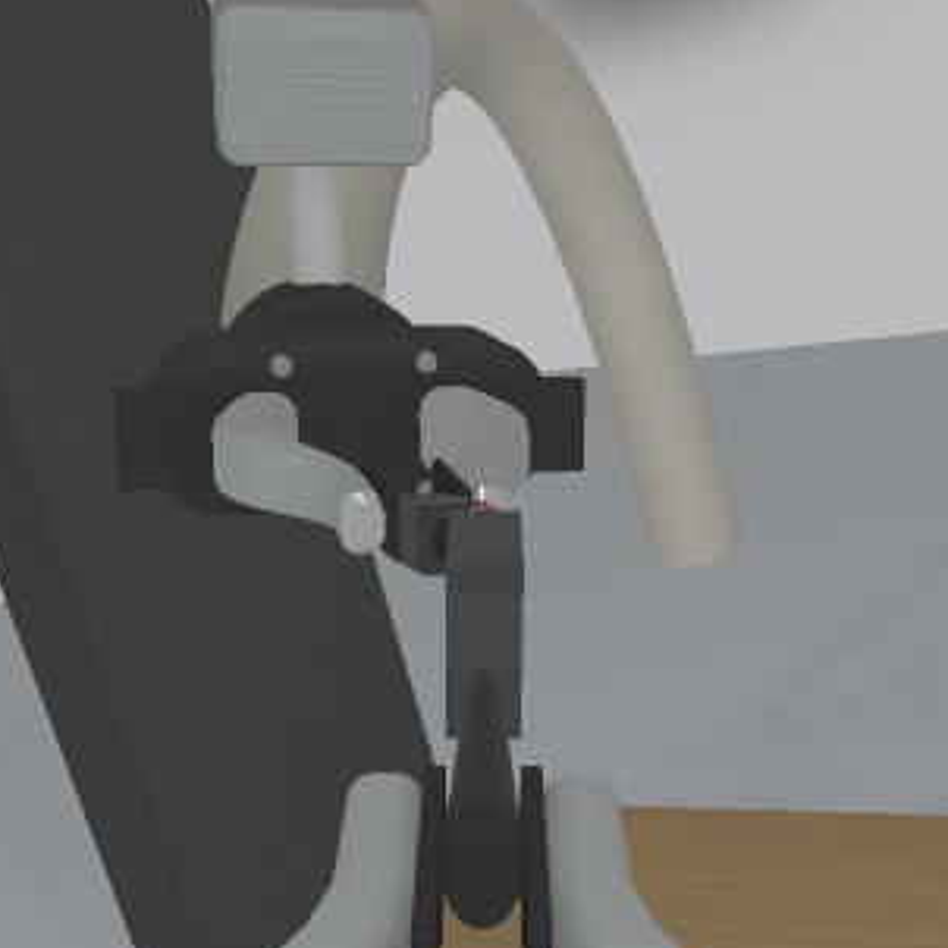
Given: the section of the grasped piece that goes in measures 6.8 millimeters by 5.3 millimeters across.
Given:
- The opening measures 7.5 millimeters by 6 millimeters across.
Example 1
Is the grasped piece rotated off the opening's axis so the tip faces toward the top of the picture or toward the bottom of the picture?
up
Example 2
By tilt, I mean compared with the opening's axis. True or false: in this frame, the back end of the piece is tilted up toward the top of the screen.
False
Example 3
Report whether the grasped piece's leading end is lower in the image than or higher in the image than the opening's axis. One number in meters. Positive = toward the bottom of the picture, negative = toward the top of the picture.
-0.004
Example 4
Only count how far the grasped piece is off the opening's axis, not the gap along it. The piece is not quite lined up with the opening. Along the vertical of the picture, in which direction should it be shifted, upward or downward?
Downward
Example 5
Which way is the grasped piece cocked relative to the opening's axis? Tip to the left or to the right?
right
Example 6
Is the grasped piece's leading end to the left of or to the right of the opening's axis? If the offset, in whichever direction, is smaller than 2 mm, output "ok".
ok
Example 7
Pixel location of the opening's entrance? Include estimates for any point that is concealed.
x=454, y=539
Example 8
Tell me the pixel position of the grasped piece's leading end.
x=485, y=524
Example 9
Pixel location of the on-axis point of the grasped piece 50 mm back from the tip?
x=483, y=666
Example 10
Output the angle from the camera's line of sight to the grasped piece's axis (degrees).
20 degrees
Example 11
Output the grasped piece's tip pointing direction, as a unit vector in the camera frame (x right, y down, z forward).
[-0.02, -0.36, 0.93]
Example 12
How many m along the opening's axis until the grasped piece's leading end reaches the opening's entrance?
Can't tell exactly when looking along the axis: roughly 0.006 to 0.031 m. A side view would help.
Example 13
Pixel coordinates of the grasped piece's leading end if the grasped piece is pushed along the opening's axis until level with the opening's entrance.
x=455, y=515
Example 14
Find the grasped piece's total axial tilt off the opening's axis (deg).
20 degrees
